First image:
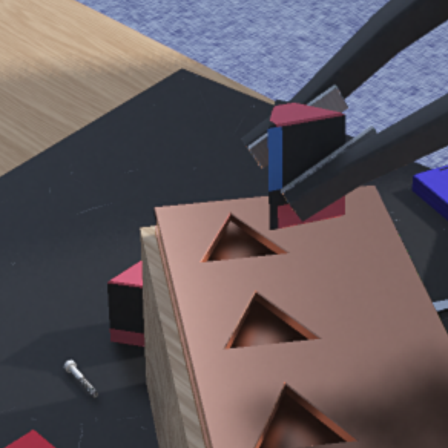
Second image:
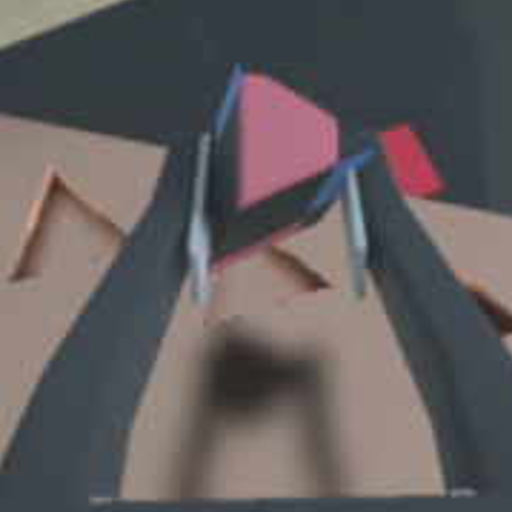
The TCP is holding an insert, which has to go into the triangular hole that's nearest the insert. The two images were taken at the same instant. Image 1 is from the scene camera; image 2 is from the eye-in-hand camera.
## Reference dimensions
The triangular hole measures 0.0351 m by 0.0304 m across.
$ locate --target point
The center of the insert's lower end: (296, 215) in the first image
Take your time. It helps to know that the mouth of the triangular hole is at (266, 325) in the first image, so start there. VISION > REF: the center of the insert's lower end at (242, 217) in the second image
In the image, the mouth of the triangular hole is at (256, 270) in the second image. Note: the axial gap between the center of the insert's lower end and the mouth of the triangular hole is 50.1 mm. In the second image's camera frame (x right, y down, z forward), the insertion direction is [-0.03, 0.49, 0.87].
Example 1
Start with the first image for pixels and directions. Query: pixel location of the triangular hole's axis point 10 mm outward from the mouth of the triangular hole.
(267, 304)

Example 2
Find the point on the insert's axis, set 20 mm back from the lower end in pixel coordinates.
(296, 161)

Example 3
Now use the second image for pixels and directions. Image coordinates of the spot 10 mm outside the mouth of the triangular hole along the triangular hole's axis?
(256, 255)

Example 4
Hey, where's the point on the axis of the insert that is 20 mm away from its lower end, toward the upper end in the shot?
(264, 177)

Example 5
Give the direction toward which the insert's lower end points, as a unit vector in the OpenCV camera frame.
[-0.23, 0.44, 0.87]

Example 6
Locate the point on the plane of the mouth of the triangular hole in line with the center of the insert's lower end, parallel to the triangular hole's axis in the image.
(242, 301)

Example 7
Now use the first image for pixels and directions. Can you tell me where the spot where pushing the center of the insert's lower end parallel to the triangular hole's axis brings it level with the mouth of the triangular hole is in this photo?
(291, 325)

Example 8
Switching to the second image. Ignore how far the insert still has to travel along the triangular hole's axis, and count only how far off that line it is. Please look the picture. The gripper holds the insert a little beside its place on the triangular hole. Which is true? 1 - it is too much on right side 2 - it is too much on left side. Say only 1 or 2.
2

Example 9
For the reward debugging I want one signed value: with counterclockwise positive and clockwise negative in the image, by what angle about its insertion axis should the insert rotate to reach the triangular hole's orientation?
-13°

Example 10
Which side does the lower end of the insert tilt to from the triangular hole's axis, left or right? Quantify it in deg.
11° left

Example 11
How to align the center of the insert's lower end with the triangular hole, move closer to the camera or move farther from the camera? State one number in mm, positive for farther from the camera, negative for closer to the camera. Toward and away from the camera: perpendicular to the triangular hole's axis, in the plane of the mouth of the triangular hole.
8.6

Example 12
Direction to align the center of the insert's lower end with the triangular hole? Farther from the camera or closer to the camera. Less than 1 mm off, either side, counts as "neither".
farther

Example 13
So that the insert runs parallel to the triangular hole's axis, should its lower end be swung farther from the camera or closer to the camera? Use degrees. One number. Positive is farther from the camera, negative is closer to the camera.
-3

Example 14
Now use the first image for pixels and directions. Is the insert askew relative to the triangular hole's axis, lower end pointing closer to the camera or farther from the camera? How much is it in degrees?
12° closer
